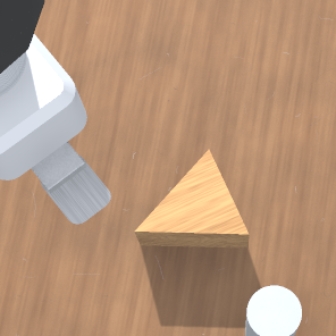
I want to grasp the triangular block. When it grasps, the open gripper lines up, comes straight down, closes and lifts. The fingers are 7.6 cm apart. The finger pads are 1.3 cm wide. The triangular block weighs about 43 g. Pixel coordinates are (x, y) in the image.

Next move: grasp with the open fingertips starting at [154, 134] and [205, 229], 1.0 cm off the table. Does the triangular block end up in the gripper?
No
